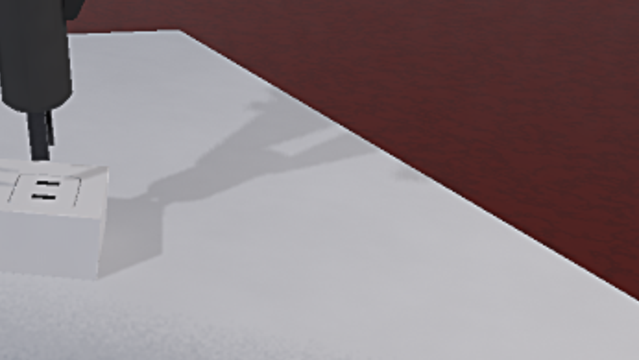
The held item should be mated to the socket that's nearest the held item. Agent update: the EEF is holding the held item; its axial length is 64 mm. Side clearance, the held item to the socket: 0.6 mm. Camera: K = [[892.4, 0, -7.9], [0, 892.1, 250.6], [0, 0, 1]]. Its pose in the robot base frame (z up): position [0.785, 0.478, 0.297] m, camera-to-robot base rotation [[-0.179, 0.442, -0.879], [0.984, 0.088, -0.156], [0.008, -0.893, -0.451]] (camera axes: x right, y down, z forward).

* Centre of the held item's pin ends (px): [43, 153]
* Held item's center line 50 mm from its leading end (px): [28, 13]
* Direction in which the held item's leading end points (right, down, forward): [0.13, 0.86, 0.49]
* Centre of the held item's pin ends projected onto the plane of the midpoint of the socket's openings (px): [42, 183]

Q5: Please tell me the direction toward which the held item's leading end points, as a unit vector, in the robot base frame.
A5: [-0.08, 0.12, -0.99]

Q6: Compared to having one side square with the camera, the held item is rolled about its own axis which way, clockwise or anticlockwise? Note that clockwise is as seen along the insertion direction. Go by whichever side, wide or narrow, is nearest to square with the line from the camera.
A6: Clockwise

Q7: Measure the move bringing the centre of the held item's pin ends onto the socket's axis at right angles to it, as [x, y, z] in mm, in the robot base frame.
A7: [6.1, 2.0, 0.0]

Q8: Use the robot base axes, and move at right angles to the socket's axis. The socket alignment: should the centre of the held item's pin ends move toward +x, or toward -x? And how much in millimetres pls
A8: +x, 6.1 mm

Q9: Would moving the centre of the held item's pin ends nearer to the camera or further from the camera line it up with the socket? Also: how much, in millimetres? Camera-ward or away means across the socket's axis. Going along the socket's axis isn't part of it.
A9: Nearer, 6.2 mm

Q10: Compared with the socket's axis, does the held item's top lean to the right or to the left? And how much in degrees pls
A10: Left, 8 deg

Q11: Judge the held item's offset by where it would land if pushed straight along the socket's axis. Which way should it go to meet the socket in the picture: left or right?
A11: Right
